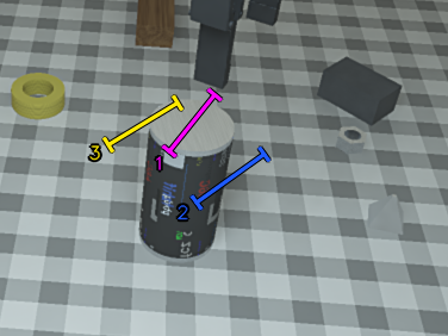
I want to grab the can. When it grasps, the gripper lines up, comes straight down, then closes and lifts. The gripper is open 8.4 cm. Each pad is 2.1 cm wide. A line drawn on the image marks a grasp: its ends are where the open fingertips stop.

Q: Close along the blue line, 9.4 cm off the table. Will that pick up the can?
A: No
